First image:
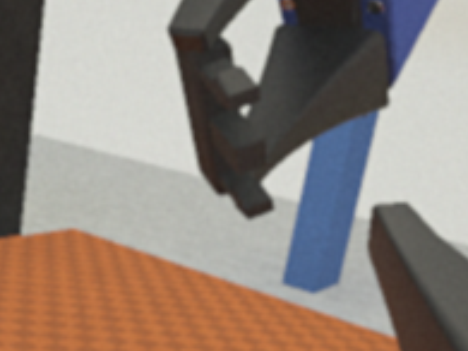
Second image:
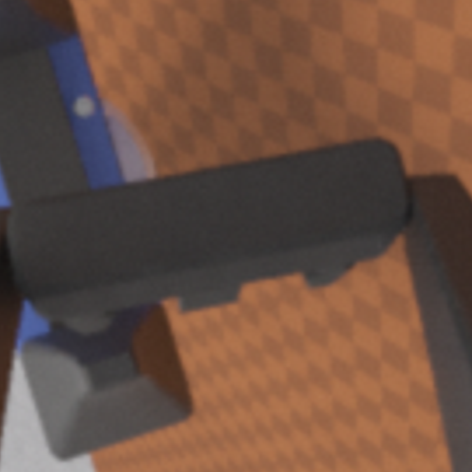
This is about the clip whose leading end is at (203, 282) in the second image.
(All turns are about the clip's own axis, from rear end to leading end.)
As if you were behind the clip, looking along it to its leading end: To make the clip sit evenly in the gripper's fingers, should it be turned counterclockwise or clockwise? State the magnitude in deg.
9° clockwise

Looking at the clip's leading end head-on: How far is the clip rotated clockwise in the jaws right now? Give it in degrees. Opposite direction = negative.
9

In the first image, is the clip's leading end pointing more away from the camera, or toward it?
toward
